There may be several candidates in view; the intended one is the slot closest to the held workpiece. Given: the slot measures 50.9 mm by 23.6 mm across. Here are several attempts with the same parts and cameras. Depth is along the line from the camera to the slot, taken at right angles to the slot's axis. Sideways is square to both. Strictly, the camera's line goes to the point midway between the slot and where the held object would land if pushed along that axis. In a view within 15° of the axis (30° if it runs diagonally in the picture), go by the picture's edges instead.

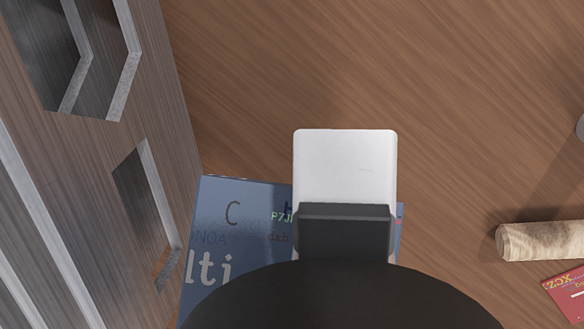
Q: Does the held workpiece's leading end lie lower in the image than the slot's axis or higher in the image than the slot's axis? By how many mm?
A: 11.2 mm lower
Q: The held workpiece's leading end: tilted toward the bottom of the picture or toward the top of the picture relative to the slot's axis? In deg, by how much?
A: 8° up
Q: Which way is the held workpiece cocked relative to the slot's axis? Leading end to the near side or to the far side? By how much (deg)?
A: 14° to the near side
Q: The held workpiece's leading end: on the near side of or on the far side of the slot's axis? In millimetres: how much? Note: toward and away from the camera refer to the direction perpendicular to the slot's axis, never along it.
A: 3.6 mm to the near side
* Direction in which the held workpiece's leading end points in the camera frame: [-0.99, -0.14, -0.07]

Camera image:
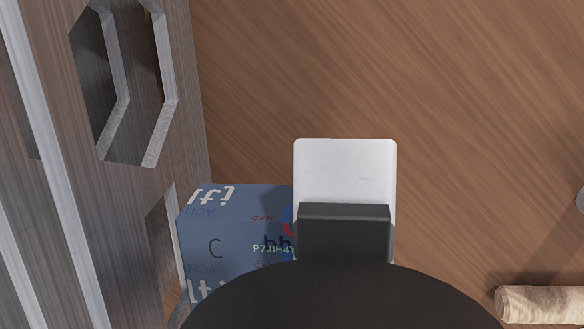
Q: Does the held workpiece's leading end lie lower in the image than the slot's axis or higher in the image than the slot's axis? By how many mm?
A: 0.1 mm higher
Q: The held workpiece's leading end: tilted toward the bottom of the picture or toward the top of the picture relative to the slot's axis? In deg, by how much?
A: 0°
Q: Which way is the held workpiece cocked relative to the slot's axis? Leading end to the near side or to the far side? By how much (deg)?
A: 0°
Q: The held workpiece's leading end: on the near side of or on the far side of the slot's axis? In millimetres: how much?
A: 0.3 mm to the near side
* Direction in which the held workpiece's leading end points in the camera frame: [-1.00, -0.01, 0.10]

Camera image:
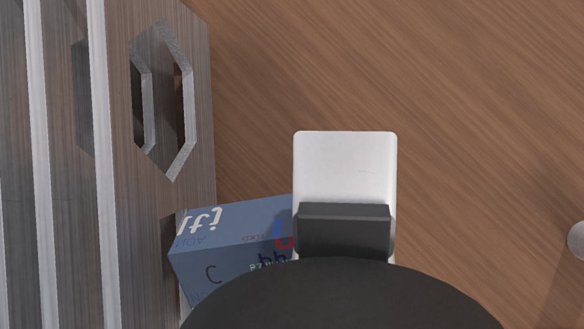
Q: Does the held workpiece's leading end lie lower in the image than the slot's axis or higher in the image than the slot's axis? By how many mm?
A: 1.6 mm lower
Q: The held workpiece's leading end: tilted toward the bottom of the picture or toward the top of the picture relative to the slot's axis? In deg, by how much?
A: 7° down
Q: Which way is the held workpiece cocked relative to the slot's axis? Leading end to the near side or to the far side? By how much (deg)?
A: 2° to the far side
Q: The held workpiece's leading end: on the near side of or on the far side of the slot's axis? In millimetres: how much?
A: 3.9 mm to the near side
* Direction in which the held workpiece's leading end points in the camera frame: [-0.98, 0.16, 0.10]

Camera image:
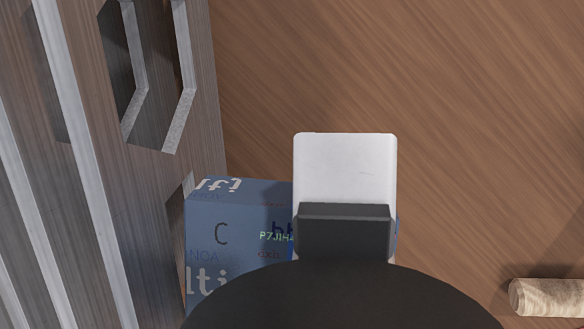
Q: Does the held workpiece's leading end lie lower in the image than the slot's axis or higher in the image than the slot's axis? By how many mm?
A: 2.0 mm lower
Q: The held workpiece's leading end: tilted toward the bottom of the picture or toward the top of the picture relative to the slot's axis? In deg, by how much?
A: 2° up
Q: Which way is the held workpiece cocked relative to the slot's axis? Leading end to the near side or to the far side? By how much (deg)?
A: 5° to the near side
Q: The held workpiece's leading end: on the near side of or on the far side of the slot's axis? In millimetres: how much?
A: 4.4 mm to the near side
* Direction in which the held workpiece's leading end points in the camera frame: [-1.00, -0.08, 0.04]

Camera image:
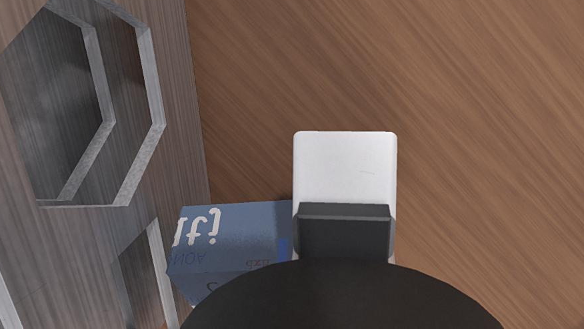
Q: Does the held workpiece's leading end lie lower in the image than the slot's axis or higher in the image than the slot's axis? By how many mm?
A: 11.3 mm higher
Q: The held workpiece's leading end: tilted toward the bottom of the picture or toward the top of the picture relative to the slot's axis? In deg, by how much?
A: 10° down
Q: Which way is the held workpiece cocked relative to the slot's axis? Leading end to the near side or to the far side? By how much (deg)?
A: 4° to the near side
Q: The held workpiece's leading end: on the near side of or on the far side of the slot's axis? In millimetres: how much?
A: 11.9 mm to the far side
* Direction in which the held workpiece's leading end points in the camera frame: [-1.00, 0.07, 0.07]

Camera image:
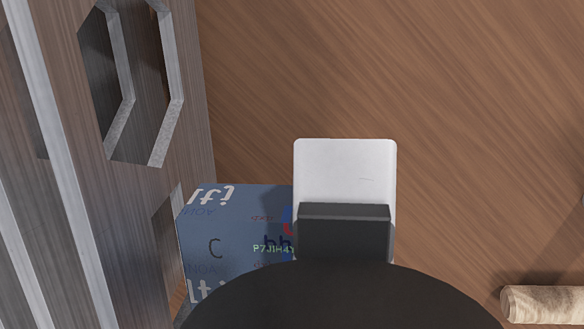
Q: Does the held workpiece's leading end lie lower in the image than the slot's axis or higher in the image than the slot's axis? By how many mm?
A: 0.0 mm
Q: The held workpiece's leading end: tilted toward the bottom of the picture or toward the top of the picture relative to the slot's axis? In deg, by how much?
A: 0°
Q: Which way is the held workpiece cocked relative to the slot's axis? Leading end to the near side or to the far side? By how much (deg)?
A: 0°
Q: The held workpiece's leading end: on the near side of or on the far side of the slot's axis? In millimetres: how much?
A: 0.0 mm
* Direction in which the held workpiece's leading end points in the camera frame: [-1.00, -0.01, 0.10]

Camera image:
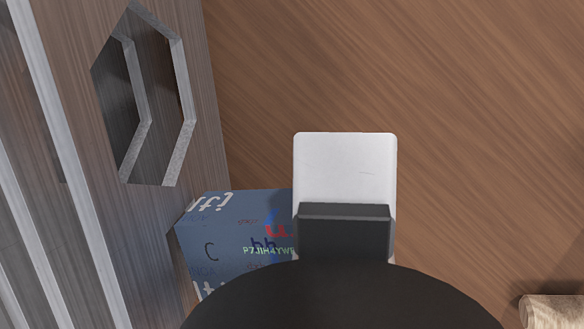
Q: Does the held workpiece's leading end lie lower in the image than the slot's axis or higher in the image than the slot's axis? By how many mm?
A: 3.3 mm higher
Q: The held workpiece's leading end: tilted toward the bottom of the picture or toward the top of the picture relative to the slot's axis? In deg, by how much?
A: 1° down
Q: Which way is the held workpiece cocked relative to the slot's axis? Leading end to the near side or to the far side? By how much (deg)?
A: 9° to the far side
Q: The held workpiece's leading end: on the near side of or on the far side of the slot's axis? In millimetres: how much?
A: 2.3 mm to the far side
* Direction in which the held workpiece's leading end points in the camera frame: [-0.95, 0.06, 0.29]

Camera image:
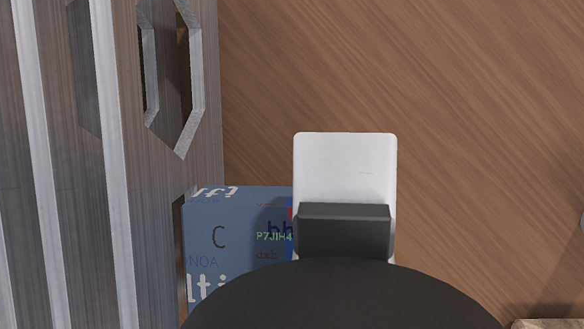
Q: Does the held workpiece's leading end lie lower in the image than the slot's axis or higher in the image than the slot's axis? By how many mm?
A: 0.3 mm lower
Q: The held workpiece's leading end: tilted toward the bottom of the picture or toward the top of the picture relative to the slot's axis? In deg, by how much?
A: 0°
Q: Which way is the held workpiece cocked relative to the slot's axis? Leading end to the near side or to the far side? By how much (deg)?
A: 0°
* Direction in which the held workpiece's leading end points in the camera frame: [-1.00, -0.01, 0.06]
